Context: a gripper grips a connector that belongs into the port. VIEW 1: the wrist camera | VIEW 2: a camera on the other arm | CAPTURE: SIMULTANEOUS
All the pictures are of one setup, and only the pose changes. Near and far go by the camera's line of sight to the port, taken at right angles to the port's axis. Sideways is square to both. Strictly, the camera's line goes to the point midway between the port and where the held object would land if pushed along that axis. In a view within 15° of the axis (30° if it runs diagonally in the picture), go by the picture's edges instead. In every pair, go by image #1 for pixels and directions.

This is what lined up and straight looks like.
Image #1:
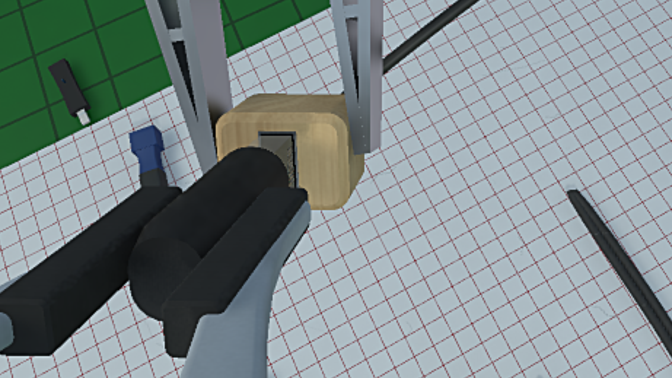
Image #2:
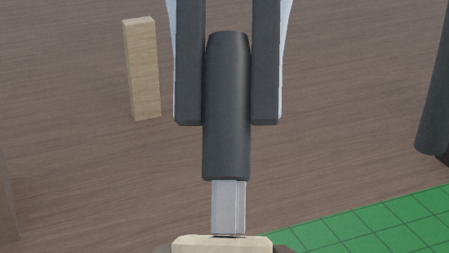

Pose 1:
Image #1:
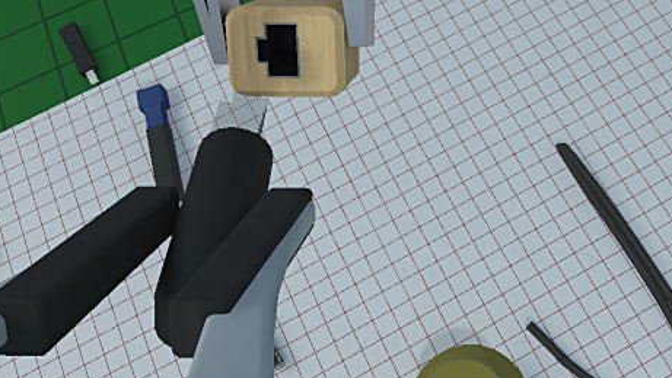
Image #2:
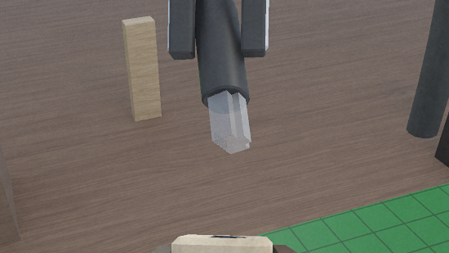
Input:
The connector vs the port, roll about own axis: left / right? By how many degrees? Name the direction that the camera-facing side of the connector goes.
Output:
Right, 22.1 degrees
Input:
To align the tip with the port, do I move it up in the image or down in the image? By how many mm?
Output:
Up, 9 mm
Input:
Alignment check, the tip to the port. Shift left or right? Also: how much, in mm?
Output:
Right, 1 mm
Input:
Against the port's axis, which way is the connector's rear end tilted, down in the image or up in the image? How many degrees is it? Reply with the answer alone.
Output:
Down, 18.6 degrees
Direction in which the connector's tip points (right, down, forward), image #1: [-0.14, -0.53, 0.84]
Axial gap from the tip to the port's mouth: 27 mm

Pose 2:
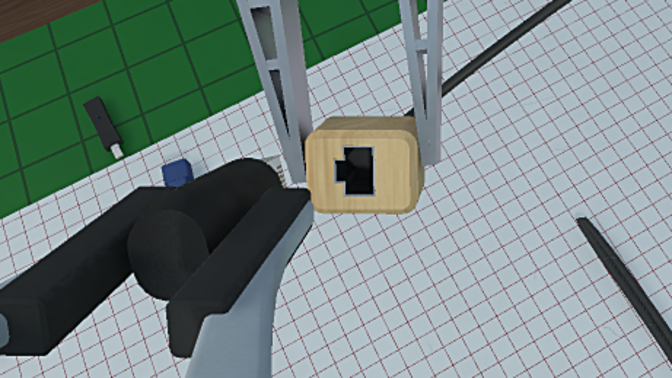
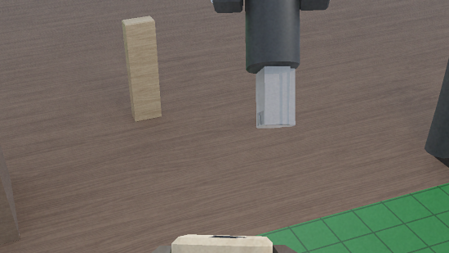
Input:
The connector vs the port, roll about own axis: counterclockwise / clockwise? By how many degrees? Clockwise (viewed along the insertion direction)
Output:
Counterclockwise, 13.2 degrees
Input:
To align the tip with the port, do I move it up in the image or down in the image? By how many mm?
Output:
Down, 5 mm
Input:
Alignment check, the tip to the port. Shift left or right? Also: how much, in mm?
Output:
Right, 13 mm
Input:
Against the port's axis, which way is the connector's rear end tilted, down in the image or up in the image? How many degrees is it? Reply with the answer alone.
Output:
Up, 5.8 degrees
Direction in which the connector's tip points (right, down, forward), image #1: [-0.03, -0.08, 1.00]
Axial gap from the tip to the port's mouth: 30 mm

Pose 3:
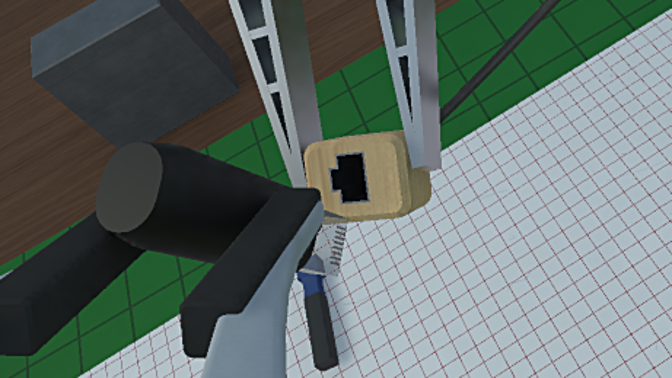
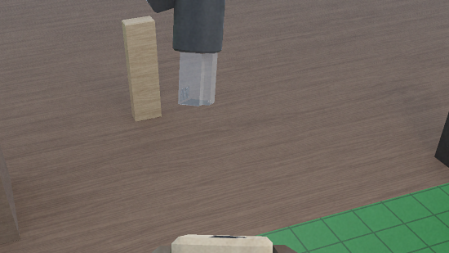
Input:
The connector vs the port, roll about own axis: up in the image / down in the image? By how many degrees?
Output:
Down, 8.7 degrees
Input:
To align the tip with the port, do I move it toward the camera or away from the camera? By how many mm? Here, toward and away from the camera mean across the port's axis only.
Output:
Away, 8 mm
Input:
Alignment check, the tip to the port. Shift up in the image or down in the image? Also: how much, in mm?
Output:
Up, 12 mm
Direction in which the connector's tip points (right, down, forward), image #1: [0.33, 0.31, 0.89]
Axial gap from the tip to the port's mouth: 40 mm

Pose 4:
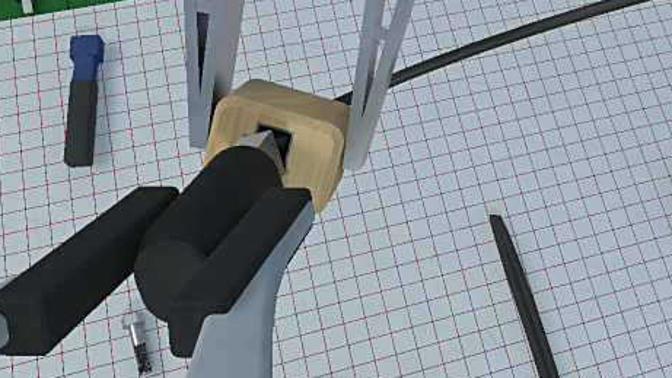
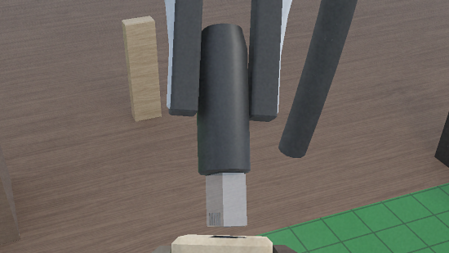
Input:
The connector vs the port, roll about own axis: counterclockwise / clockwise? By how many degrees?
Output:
Counterclockwise, 30.7 degrees
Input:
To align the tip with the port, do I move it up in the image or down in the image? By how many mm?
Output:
0 mm
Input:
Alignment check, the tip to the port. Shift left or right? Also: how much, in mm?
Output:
0 mm
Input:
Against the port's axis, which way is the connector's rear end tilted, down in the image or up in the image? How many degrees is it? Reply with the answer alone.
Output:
Down, 0.7 degrees
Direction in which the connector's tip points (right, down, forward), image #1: [-0.05, -0.25, 0.97]
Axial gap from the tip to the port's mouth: 3 mm
